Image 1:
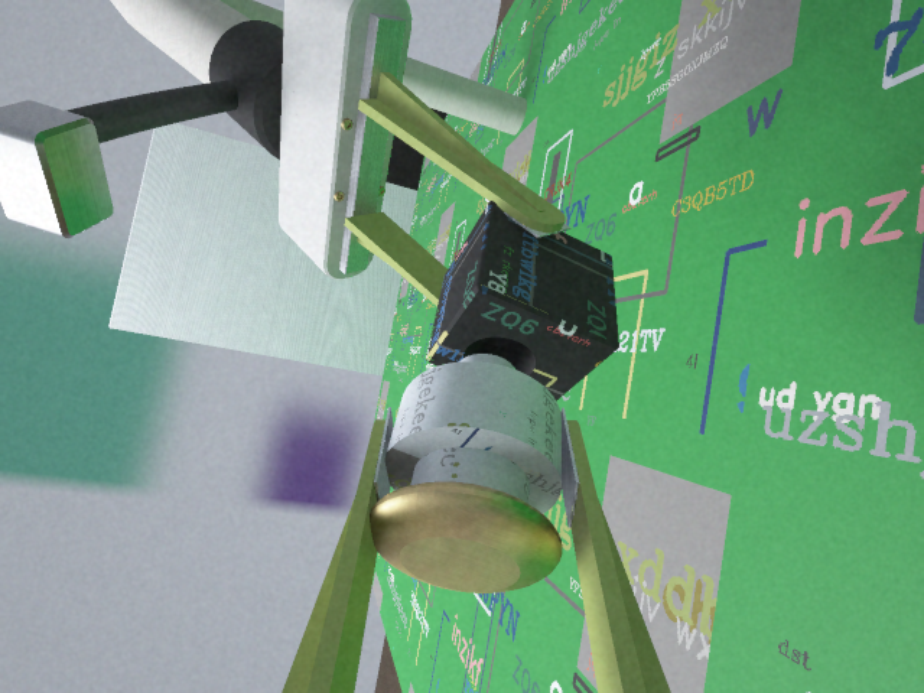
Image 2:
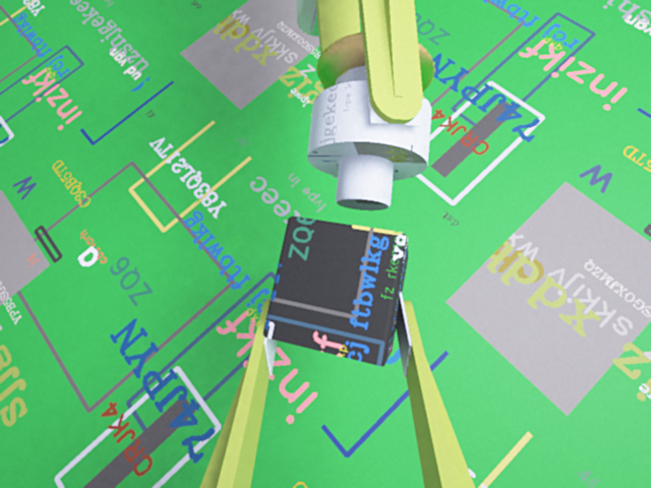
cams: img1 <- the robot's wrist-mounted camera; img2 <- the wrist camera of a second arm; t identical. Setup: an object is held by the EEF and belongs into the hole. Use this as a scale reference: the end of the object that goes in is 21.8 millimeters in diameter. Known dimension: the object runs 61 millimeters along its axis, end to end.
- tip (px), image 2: (362, 205)
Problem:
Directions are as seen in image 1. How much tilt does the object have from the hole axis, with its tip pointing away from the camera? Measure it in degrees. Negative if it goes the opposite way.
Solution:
+6
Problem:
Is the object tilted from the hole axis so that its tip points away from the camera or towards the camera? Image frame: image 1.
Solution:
away
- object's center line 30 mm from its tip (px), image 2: (369, 132)
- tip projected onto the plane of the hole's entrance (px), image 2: (357, 233)
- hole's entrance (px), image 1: (499, 361)
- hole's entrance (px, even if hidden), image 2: (368, 237)
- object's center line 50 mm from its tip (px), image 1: (465, 521)
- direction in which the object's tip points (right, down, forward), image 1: [0.14, -0.69, 0.71]
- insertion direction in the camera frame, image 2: [-0.20, 0.97, -0.13]
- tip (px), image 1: (486, 376)
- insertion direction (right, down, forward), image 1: [0.13, -0.76, 0.64]
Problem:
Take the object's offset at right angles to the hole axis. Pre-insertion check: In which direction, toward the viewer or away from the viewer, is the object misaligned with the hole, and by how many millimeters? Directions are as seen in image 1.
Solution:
Toward the viewer, 5.7 mm
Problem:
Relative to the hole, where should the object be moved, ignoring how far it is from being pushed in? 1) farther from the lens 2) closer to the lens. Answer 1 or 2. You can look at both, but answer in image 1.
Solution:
1
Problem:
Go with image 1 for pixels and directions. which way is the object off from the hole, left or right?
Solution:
left
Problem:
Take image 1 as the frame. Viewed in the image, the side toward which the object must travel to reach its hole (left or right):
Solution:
Right
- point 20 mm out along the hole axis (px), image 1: (493, 410)
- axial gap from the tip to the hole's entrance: 11.5 mm
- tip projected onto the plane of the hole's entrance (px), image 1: (489, 349)
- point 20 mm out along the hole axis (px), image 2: (377, 190)
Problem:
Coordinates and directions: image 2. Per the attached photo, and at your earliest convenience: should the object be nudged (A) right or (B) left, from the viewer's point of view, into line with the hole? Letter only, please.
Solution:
A
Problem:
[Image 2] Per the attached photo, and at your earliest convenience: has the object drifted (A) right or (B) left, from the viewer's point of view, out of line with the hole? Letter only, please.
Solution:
B
